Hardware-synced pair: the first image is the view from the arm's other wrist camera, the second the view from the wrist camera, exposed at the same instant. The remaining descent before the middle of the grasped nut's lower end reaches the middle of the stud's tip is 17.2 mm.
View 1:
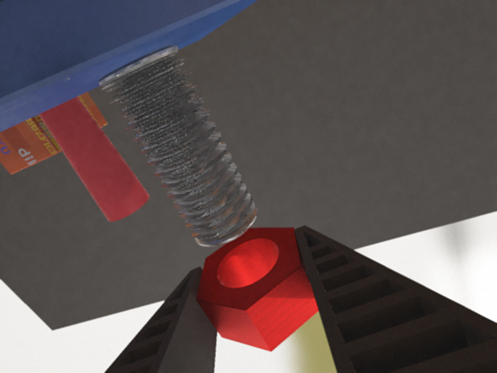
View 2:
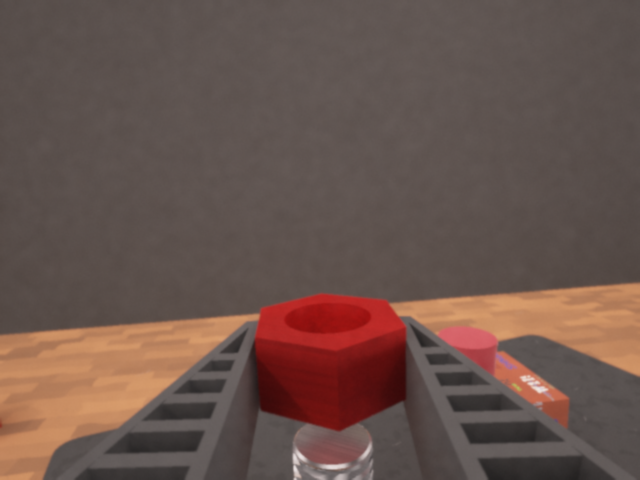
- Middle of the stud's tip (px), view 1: (226, 224)
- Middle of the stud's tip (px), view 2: (332, 438)
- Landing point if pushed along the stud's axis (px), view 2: (332, 438)
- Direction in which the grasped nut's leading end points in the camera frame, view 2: [0.04, 0.99, 0.16]
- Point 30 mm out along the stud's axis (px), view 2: (329, 342)
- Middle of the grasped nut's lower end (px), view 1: (247, 261)
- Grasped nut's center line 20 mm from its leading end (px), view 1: (268, 298)
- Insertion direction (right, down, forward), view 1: [-0.40, -0.83, -0.39]
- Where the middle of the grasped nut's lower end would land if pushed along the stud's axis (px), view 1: (226, 224)
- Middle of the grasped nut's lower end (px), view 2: (330, 384)
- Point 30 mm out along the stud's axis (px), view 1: (260, 286)
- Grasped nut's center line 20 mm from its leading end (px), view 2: (327, 318)
